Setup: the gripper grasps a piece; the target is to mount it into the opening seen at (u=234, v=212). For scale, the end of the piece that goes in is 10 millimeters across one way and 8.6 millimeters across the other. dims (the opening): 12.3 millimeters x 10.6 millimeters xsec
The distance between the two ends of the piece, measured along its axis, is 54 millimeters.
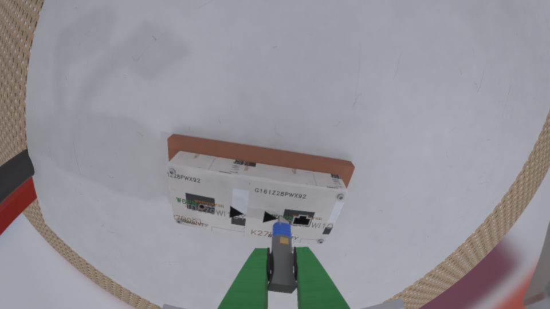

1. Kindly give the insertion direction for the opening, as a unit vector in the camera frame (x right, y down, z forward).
[0.00, -0.43, 0.90]
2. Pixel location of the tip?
[281, 220]
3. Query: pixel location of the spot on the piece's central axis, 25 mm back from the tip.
[281, 248]
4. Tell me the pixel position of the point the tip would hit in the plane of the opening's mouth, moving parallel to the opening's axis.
[281, 217]
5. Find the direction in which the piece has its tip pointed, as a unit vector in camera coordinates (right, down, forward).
[0.02, -0.44, 0.90]
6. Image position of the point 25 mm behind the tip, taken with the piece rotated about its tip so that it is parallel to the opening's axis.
[282, 247]
